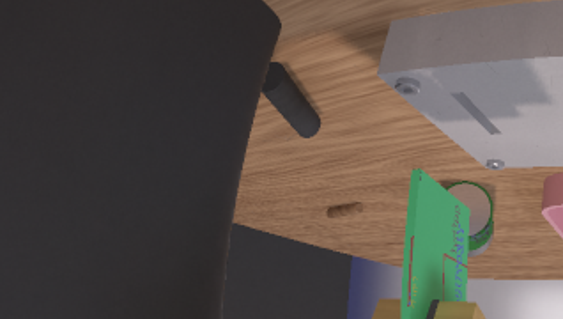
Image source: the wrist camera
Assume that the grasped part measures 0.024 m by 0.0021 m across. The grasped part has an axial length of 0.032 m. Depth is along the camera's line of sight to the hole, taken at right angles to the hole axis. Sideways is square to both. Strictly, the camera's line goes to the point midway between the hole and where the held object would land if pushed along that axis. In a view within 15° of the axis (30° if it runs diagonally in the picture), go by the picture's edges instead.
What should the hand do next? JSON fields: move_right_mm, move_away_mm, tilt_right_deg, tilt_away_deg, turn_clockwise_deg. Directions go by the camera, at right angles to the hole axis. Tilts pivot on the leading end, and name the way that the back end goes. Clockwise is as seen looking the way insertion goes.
{"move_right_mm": 5.5, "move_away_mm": 12.3, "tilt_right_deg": -2, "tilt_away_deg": 7, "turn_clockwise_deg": 0}
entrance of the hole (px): (477, 115)
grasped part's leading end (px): (443, 190)
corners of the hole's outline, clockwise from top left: (449, 93), (462, 92), (502, 133), (490, 134)
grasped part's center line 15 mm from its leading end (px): (438, 259)
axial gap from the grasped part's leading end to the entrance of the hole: 23.2 mm
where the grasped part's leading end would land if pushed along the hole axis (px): (459, 91)
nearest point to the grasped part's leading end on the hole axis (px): (464, 206)
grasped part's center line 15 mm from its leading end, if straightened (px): (435, 260)
